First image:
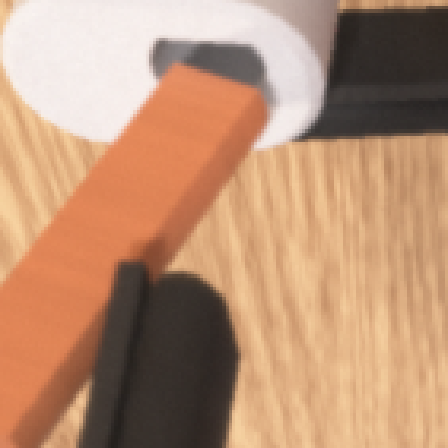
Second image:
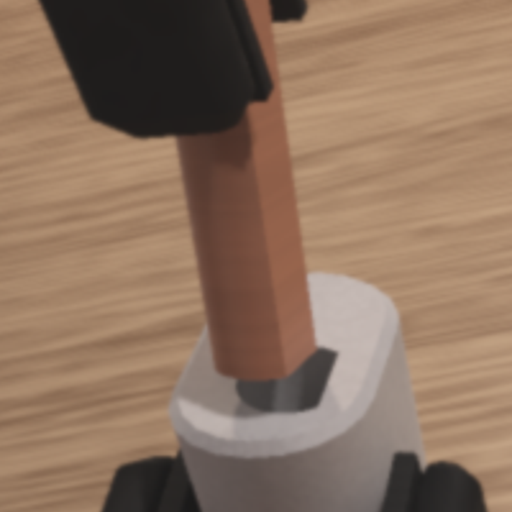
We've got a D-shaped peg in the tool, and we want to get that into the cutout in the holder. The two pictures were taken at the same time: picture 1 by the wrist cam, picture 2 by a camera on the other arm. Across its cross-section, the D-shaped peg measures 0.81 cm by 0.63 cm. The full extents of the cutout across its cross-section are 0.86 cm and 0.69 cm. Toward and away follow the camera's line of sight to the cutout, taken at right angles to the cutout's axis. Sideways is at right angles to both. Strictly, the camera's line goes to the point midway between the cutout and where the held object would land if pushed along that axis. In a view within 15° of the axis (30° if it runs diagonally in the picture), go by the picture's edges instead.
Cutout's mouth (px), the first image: [208, 68]
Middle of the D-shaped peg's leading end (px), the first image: [218, 99]
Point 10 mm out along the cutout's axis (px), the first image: [187, 157]
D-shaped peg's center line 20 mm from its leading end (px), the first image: [84, 279]
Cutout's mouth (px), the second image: [294, 378]
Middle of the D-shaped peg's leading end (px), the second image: [271, 362]
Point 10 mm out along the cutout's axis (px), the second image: [266, 269]
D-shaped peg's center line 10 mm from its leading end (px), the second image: [251, 231]
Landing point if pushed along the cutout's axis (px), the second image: [278, 386]
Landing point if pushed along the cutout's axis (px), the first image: [222, 79]

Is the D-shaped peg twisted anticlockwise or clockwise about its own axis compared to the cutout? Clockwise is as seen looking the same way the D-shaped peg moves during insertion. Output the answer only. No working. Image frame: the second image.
Clockwise

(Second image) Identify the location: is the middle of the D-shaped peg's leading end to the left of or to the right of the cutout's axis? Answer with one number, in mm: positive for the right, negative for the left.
-1

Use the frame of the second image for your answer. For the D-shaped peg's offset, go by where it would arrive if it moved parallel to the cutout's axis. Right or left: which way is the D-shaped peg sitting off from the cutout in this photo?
left

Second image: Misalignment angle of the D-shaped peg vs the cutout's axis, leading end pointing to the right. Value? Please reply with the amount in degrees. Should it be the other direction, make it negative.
-6

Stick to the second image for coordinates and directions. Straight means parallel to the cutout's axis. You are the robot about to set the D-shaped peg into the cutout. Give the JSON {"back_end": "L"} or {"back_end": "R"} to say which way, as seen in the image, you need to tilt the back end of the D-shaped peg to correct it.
{"back_end": "L"}

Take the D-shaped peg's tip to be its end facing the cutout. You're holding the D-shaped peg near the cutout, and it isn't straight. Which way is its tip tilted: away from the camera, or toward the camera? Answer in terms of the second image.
toward

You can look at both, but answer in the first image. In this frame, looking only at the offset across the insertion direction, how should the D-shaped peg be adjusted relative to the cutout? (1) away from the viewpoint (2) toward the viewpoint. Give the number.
2

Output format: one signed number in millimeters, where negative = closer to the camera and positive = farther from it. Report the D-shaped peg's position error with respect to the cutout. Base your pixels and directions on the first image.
1

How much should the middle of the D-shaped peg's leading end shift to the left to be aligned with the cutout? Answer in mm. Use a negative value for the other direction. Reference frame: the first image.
1

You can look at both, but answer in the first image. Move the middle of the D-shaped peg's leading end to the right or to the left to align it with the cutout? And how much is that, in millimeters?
Left, 1 mm
